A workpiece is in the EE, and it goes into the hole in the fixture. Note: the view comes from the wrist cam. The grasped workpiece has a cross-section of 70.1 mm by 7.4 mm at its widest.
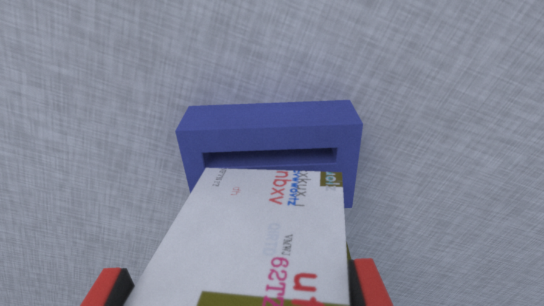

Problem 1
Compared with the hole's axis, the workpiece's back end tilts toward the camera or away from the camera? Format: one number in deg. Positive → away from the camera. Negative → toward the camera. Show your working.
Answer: Leading end at (272, 174)
50 mm back along its center line: (252, 249)
If it were straight, that would be at (273, 251)
The difference has a component of 0.6 px toward the camera
At about 1.76 px/mm, that's 0.6 / 1.76 = 0.3 mm
Its back end leans asin(0.3 / 50) = 0° that way
Answer: 0
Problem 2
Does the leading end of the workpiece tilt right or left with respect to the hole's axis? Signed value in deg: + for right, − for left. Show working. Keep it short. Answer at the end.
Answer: Leading end at (272, 174)
50 mm back along its center line: (252, 249)
If it were straight, that would be at (273, 251)
The difference has a component of 21.1 px left
At about 2.62 px/mm, that's 21.1 / 2.62 = 8.1 mm
Its back end leans asin(8.1 / 50) = 9° that way, so its leading end points right
Answer: 9
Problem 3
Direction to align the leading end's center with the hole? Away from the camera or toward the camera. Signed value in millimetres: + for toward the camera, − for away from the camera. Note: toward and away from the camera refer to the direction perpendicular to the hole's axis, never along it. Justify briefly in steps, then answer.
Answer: Leading end at (272, 174), hole at (270, 158)
Gap along the axis ≈ 11.1 mm
Pushed straight in, it lands at (272, 162)
Its miss has a component of 4.0 px away from the camera
Scale that way ≈ 1.53 px/mm
Offset = 4.0 / 1.53 = 2.6 mm
Answer: 2.6
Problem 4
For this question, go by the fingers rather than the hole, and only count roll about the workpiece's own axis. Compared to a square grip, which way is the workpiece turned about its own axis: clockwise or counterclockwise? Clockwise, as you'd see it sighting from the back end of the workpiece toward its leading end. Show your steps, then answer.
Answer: Across its leading end, its midline runs from (209, 172) to (340, 176)
Square in the fingers, that would run from (208, 170) to (340, 178)
So it's rolled about 2° counterclockwise
Answer: counterclockwise
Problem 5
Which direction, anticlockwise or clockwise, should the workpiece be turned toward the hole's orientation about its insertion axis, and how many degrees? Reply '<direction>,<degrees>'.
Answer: clockwise,2
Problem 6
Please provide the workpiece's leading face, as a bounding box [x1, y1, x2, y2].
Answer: [208, 168, 340, 181]
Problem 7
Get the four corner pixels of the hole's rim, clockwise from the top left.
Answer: (202, 153), (337, 148), (336, 163), (205, 168)
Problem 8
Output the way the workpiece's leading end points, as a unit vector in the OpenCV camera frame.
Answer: [0.14, -0.53, 0.83]
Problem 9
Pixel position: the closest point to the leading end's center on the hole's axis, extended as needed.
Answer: (270, 170)
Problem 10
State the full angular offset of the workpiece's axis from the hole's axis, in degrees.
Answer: 9
